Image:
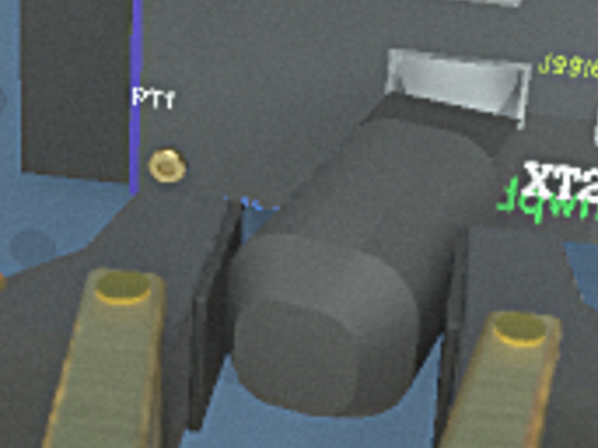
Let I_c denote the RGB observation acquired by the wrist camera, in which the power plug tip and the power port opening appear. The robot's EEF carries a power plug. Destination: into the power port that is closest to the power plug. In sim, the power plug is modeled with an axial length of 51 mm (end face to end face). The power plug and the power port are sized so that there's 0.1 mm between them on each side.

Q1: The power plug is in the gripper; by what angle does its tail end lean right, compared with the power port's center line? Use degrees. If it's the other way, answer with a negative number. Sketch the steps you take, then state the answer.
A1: Leading end at (450, 152)
50 mm back along its center line: (298, 353)
If it were straight, that would be at (426, 387)
The difference has a component of 130.8 px left
At about 10.56 px/mm, that's 130.8 / 10.56 = 12.4 mm
Its tail end leans asin(12.4 / 50) = 14° that way, so its leading end points right
So: -14
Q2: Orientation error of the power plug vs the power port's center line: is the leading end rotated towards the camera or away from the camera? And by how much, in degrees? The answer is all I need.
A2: Away, 2°
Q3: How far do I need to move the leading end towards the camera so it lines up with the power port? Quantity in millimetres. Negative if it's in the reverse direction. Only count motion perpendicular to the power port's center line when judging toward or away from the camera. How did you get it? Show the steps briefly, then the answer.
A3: Leading end at (450, 152), power port at (454, 108)
Gap along the axis ≈ 11.9 mm
Pushed straight in, it lands at (453, 113)
Its miss has a component of 5.7 px away from the camera
Scale that way ≈ 6.59 px/mm
Offset = 5.7 / 6.59 = 0.9 mm
So: +0.9
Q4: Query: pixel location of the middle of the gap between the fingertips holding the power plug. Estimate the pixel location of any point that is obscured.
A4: (345, 274)
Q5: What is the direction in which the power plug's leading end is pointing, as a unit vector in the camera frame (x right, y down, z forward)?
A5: [0.23, -0.31, 0.92]
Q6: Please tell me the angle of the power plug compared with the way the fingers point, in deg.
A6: 14°
